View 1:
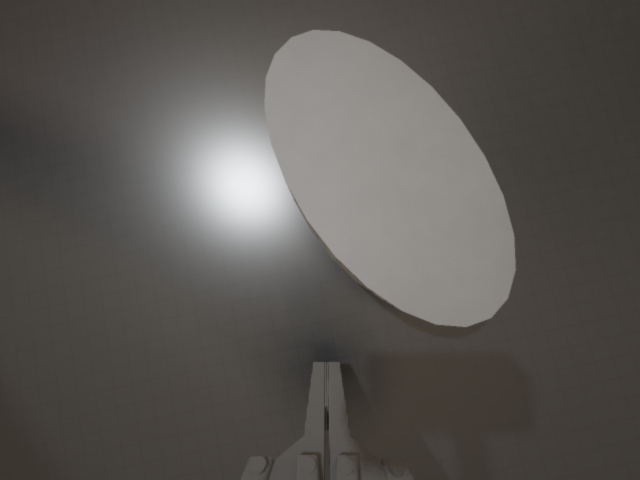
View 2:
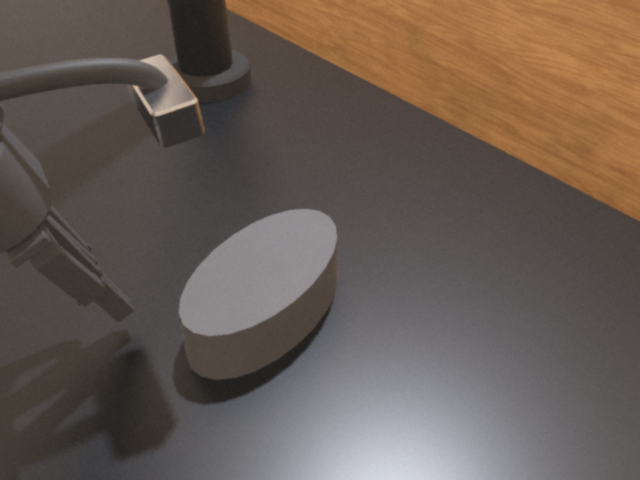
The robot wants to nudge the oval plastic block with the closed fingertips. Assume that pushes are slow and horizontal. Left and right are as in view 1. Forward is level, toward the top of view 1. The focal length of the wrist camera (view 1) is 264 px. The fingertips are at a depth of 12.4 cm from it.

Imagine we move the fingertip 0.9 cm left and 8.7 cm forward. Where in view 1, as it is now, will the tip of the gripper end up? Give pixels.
[309, 192]

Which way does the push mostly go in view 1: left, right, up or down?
up

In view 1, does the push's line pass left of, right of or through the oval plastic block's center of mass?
Left of it

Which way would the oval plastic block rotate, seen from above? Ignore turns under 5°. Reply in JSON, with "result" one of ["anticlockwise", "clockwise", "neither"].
{"result": "clockwise"}

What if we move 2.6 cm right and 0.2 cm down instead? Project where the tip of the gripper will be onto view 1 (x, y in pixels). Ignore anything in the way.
[382, 372]
